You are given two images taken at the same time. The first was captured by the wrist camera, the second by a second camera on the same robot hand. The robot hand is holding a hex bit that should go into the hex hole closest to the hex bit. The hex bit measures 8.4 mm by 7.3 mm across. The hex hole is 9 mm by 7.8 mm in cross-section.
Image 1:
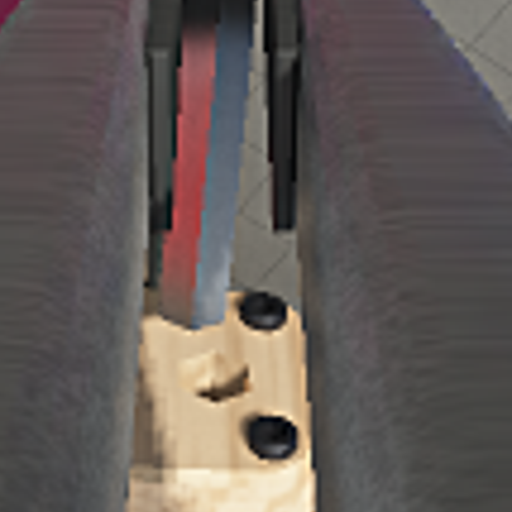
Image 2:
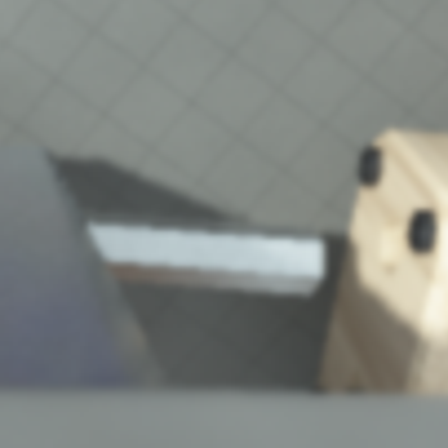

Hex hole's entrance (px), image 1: (215, 376)
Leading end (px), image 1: (191, 311)
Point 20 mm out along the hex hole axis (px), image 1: (229, 228)
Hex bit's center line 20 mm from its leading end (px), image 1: (205, 156)
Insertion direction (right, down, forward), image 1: [-0.09, 0.90, 0.43]
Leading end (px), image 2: (316, 261)
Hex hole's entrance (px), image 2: (392, 242)
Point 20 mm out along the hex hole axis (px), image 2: (236, 229)
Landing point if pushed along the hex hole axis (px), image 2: (387, 267)
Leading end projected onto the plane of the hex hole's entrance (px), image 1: (185, 377)
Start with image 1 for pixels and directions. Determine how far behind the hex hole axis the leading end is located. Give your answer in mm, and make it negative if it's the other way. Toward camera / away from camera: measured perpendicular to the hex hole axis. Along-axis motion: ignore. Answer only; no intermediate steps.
-0.7
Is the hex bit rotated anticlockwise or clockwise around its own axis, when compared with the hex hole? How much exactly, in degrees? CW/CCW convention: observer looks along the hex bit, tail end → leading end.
1.4° clockwise
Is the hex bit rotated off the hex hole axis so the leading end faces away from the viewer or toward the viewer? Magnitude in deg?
0.0°
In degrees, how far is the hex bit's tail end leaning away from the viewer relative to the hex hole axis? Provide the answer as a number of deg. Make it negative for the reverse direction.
0.0
